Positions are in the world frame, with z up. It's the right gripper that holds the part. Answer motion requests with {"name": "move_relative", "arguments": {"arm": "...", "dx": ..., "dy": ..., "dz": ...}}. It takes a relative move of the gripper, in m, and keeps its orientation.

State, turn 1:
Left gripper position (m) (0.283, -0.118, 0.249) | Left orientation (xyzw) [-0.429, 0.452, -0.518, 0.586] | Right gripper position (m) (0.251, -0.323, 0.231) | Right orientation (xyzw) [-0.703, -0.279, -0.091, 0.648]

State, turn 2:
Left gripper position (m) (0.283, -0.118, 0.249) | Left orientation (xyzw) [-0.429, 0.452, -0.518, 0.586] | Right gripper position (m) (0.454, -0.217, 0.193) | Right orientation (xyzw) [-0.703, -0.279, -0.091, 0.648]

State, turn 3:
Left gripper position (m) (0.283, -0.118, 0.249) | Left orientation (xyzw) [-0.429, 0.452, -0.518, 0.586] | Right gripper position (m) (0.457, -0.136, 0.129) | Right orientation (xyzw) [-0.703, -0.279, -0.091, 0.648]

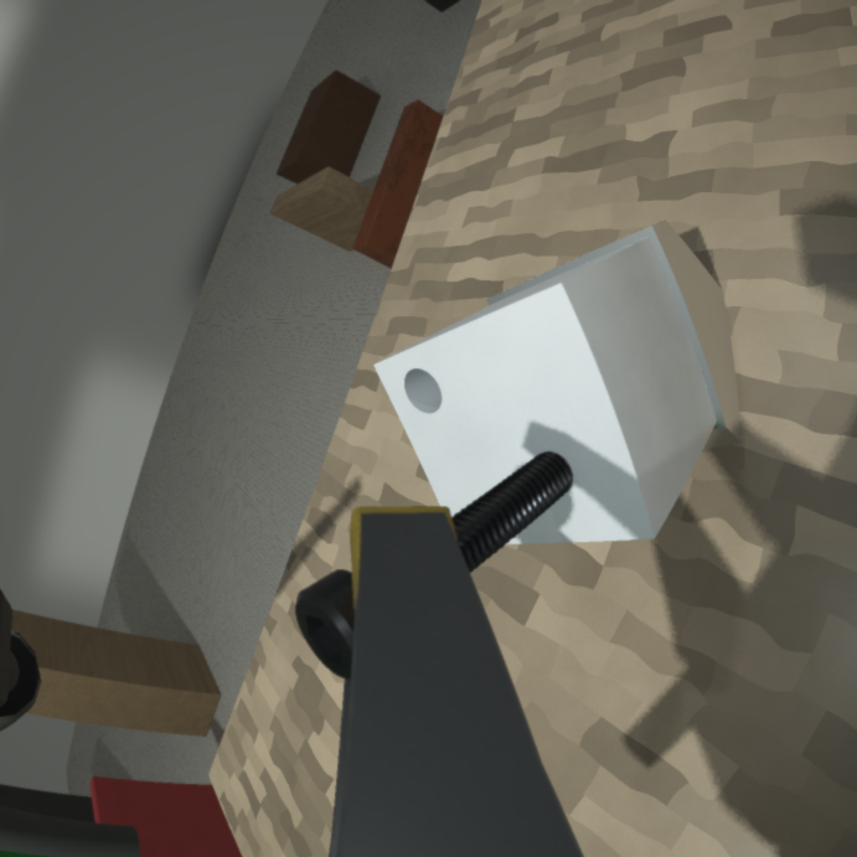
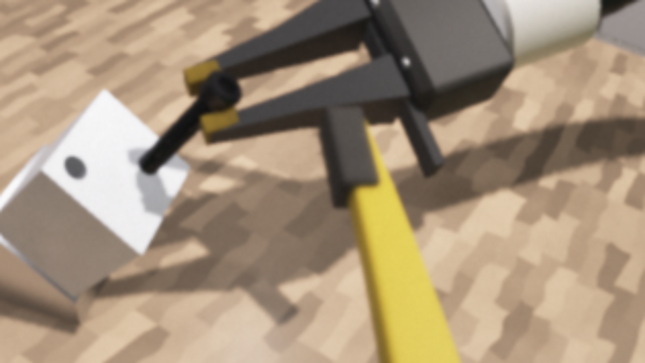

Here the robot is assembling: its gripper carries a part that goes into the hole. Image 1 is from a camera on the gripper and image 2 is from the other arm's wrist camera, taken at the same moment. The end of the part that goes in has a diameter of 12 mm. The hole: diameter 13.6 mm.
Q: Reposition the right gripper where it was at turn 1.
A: {"name": "move_relative", "arguments": {"arm": "right", "dx": -0.206, "dy": -0.187, "dz": 0.102}}
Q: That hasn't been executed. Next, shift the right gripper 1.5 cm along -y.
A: {"name": "move_relative", "arguments": {"arm": "right", "dx": 0.000, "dy": -0.015, "dz": 0.000}}
